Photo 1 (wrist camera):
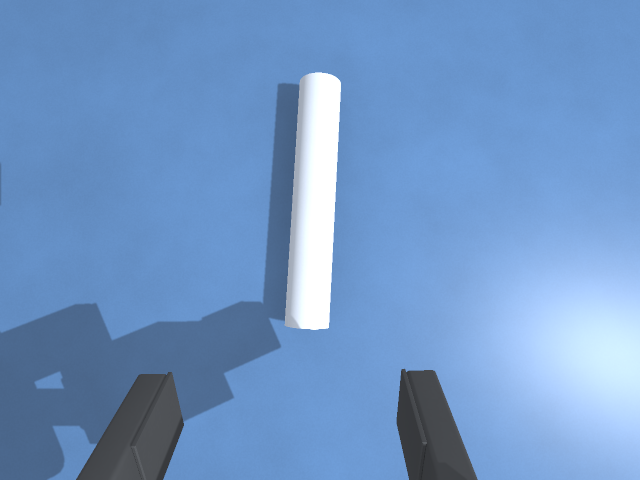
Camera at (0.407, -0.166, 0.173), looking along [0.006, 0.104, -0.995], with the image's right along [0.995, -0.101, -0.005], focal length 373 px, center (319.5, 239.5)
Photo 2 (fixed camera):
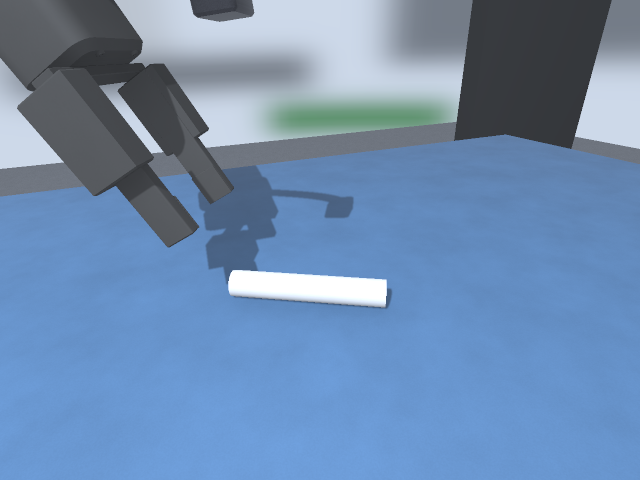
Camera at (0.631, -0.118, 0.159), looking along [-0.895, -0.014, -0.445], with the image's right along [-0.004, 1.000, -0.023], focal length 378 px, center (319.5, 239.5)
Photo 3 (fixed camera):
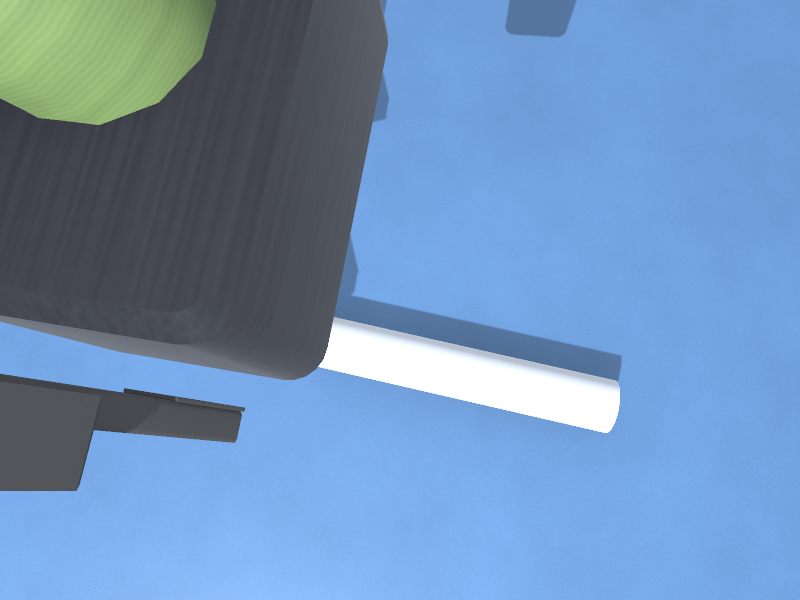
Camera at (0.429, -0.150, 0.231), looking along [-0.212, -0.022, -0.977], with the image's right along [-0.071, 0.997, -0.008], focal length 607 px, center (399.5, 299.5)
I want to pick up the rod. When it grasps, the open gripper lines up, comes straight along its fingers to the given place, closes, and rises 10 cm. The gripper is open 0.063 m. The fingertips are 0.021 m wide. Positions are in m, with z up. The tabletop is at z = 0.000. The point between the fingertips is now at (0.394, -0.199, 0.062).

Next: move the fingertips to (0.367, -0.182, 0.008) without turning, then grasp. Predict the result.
A finger hits the rod on the way in.

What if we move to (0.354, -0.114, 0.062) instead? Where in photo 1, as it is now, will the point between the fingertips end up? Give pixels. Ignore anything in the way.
(135, 126)

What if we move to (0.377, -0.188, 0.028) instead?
(251, 344)
